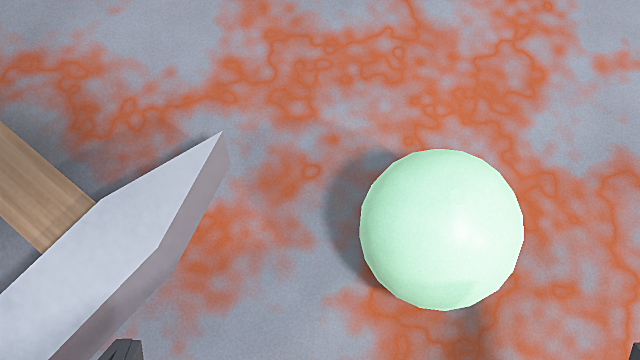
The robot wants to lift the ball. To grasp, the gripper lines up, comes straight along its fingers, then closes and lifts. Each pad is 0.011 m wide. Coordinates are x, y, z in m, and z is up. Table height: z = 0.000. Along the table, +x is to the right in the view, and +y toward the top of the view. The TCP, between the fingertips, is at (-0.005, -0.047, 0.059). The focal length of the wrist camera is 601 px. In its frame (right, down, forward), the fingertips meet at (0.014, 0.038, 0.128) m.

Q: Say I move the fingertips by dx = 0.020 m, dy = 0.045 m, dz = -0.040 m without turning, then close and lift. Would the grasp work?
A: Yes.

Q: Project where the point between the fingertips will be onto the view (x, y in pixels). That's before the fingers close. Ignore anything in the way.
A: (428, 228)
